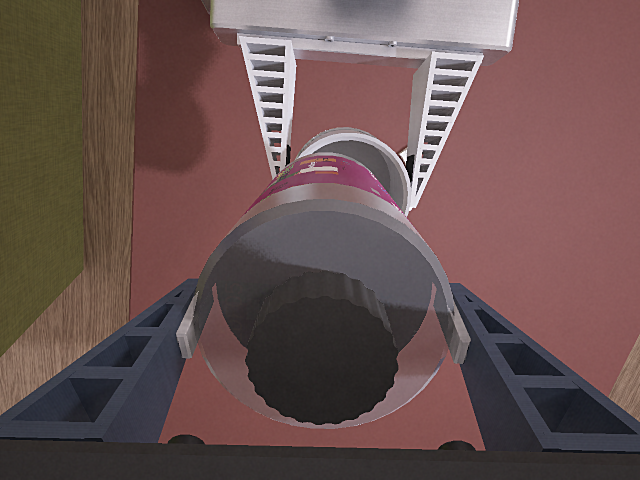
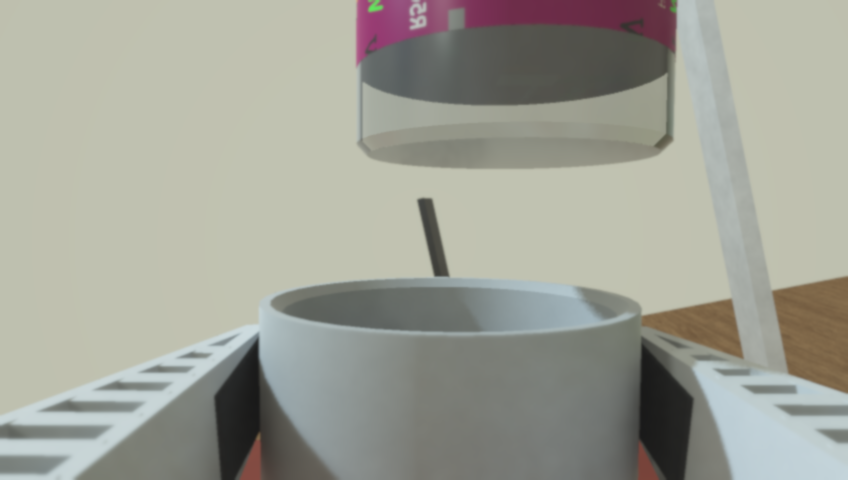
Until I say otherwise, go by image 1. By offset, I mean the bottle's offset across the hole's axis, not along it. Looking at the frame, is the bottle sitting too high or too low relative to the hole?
Too low

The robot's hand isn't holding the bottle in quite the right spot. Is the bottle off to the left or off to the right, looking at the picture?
It's off to the left.
